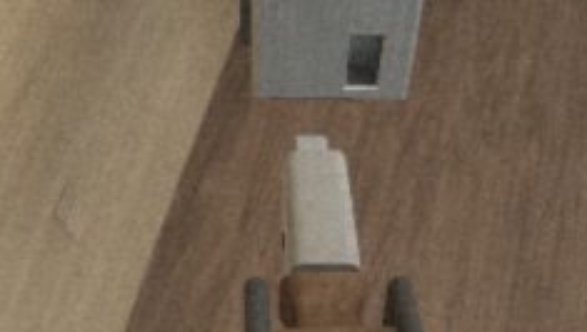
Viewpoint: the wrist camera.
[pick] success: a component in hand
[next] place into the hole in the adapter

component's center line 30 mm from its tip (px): (321, 292)
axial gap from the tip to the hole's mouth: 29.4 mm
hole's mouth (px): (364, 63)
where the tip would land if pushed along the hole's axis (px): (299, 64)
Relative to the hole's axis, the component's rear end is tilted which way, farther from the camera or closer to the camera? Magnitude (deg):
0.0°
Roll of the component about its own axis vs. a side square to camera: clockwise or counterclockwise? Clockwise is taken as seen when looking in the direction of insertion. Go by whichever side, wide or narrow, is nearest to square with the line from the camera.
clockwise
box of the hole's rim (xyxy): [345, 36, 384, 88]
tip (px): (309, 159)
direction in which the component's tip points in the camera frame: [0.00, -0.81, 0.59]
